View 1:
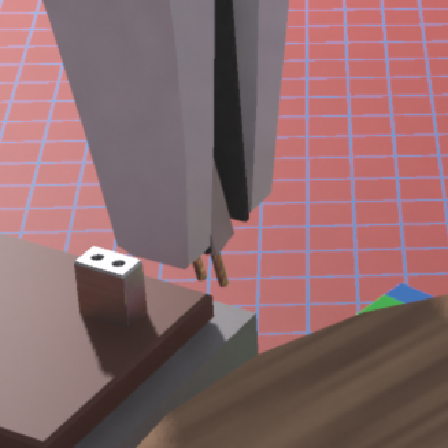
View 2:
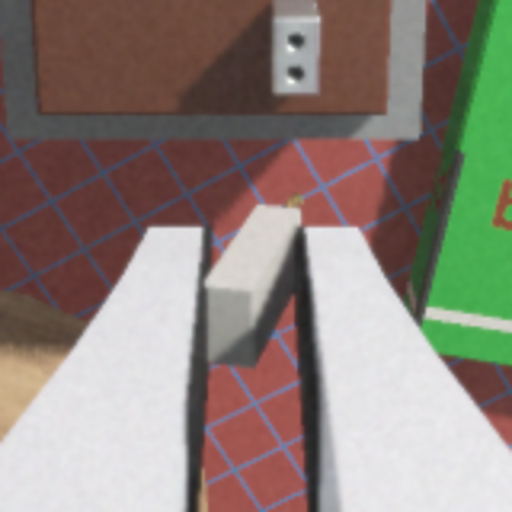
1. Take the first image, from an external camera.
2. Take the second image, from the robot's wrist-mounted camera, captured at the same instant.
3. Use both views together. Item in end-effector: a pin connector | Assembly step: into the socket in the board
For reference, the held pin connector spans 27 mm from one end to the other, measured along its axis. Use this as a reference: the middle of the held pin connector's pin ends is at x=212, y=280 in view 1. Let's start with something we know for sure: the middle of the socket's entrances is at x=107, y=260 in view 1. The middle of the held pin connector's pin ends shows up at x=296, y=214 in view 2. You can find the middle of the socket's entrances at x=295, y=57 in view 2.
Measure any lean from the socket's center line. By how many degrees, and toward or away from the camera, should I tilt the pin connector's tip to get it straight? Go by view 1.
11 degrees, toward the camera.
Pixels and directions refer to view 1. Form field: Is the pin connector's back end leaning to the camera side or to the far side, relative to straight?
The back end leans 11° to the camera side.
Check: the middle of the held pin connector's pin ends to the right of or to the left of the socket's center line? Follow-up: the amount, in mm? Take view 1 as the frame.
right, 14 mm
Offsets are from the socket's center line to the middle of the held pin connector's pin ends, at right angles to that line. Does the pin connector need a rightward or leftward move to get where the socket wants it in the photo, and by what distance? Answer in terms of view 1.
Leftward, 14 mm
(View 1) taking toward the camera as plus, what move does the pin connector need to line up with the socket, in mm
-10 mm
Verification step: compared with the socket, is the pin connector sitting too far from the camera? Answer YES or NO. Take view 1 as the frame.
NO
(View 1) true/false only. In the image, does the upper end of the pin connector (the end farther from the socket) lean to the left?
true
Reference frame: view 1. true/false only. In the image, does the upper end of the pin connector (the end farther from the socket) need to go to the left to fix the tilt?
false
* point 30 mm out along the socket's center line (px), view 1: x=86, y=64
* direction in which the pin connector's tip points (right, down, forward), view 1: [0.09, 0.69, 0.72]
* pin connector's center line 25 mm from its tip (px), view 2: x=234, y=317
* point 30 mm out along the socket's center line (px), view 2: x=307, y=160
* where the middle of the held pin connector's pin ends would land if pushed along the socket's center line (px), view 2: x=295, y=208
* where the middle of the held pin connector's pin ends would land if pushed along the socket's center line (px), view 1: x=213, y=290
